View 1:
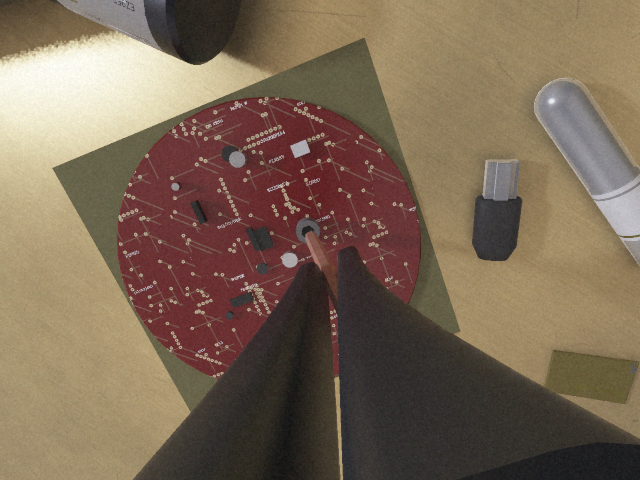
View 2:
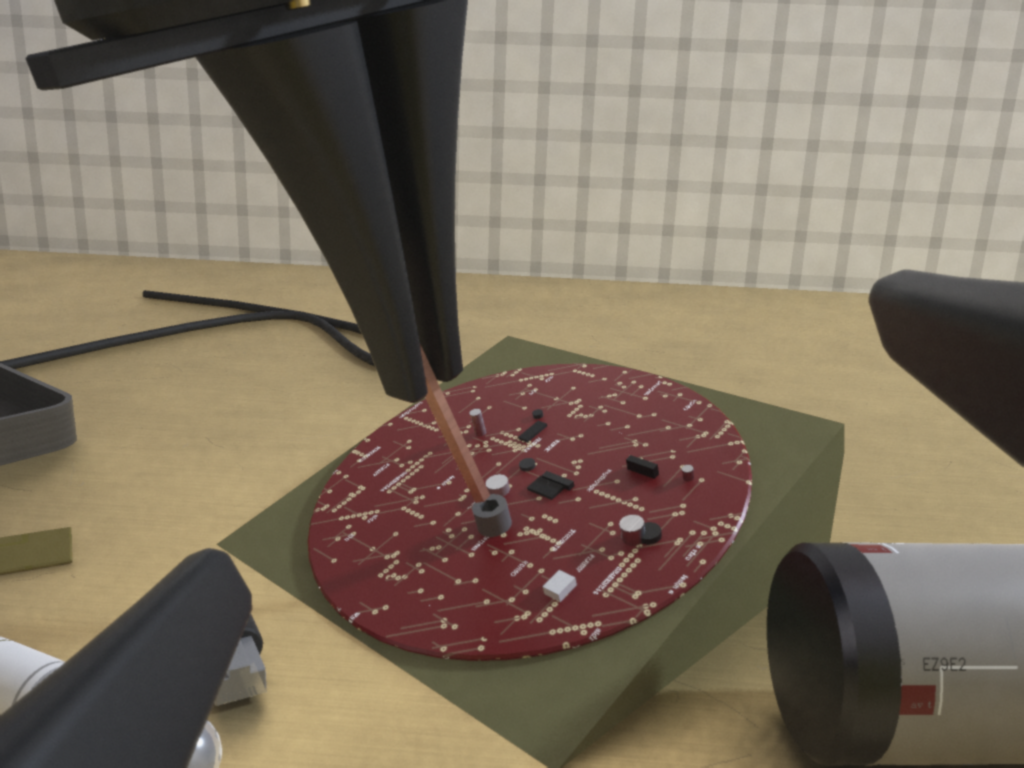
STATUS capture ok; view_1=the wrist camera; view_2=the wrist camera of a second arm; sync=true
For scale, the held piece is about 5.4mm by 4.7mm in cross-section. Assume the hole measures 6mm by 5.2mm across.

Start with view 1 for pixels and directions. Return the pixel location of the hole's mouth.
[308, 232]
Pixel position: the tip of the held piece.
[310, 236]
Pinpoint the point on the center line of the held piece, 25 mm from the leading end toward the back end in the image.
[320, 256]
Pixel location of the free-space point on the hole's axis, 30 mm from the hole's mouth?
[308, 251]
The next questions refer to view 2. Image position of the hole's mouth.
[489, 505]
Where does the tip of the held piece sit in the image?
[481, 497]
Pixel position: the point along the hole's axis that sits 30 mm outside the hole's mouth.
[466, 421]
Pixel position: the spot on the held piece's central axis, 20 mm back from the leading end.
[456, 444]
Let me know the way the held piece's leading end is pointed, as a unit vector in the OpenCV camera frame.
[0.33, 0.81, 0.49]
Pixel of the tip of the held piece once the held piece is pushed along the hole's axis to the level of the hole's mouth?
[483, 505]
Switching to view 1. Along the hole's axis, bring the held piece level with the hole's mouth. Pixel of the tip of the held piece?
[310, 234]
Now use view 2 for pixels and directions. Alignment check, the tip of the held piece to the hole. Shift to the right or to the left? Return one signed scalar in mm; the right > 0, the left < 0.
1.4
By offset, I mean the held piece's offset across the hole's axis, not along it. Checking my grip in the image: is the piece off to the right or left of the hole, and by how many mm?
Left, 1.4 mm
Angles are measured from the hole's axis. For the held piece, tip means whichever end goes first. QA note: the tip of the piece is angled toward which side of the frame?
Right
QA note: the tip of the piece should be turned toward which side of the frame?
Left
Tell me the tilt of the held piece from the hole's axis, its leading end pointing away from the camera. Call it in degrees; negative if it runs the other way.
-1.8
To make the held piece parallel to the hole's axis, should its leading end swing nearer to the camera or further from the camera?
Further
